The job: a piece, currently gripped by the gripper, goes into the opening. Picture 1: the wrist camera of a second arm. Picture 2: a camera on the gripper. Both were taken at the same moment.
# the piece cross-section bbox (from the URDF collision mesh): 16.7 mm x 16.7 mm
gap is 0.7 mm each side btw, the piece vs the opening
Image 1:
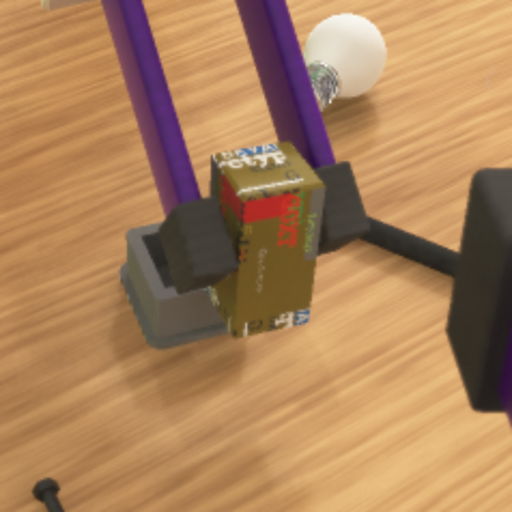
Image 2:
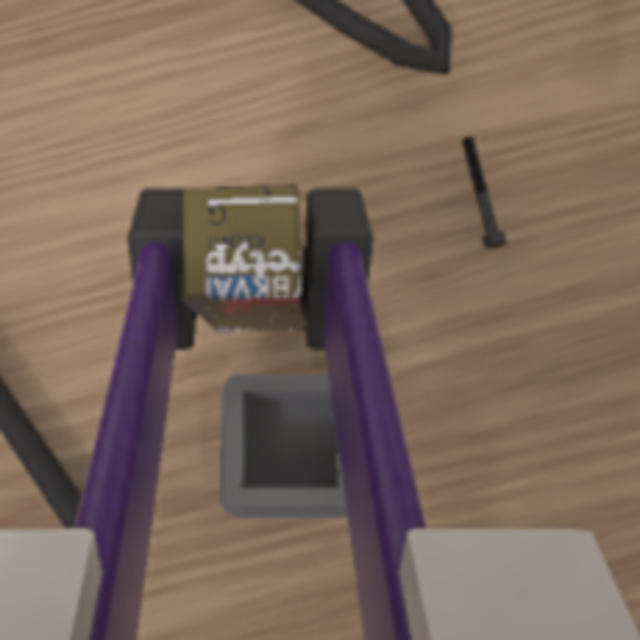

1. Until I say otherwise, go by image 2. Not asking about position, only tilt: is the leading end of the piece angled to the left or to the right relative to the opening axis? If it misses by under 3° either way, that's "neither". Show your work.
Leading end at (260, 288)
30 mm back along its center line: (244, 249)
If it were straight, that would be at (252, 228)
The difference has a component of 8.6 px to the left
At about 6.66 px/mm, that's 8.6 / 6.66 = 1.3 mm
Its back end leans asin(1.3 / 30) = 2° that way, so its leading end points to the right
So: neither
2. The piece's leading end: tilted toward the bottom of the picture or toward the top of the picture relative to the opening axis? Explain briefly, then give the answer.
Leading end at (260, 288)
30 mm back along its center line: (244, 249)
If it were straight, that would be at (252, 228)
The difference has a component of 20.1 px toward the bottom of the picture
At about 6.21 px/mm, that's 20.1 / 6.21 = 3.2 mm
Its back end leans asin(3.2 / 30) = 6° that way, so its leading end points toward the top of the picture
So: Up
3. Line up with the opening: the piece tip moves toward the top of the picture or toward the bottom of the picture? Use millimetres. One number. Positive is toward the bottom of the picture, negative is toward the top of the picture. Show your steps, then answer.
Leading end at (260, 288), opening at (289, 438)
Gap along the axis ≈ 7.3 mm
Pushed straight in, it lands at (261, 299)
Its miss has a component of 138.9 px toward the top of the picture
Scale that way ≈ 5.07 px/mm
Offset = 138.9 / 5.07 = 27.4 mm
So: +27.4
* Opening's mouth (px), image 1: (189, 253)
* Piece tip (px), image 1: (256, 308)
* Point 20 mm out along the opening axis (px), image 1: (191, 187)
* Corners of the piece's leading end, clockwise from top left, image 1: (209, 293), (275, 279), (303, 323), (235, 338)
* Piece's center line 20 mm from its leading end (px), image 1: (262, 232)
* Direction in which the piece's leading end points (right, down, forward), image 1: [-0.02, 0.76, 0.65]
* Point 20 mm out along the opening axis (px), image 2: (289, 426)
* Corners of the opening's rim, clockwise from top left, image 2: (242, 390), (335, 390), (339, 488), (241, 488)
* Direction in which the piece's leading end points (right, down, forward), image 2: [0.09, 0.21, 0.97]
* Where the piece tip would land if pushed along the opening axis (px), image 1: (254, 331)
